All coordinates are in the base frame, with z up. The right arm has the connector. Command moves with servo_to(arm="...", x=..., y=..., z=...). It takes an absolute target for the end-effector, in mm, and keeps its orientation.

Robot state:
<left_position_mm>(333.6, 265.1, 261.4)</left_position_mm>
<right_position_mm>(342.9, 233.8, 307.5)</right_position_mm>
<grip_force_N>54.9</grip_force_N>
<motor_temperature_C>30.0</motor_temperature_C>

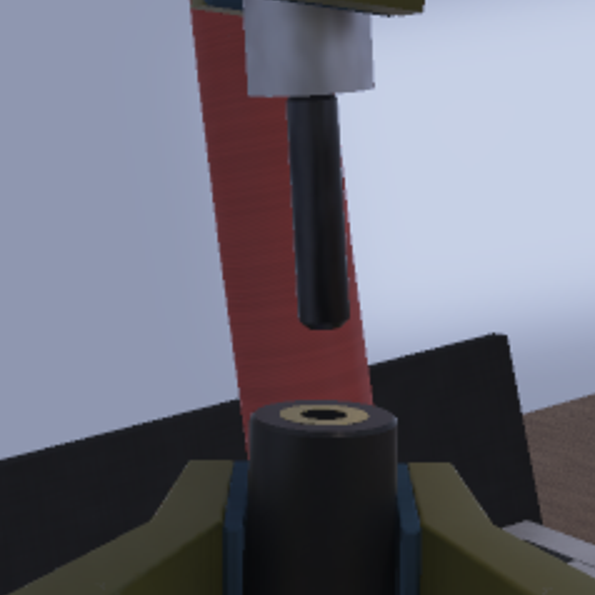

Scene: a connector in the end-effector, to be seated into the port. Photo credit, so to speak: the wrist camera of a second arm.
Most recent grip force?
54.9 N
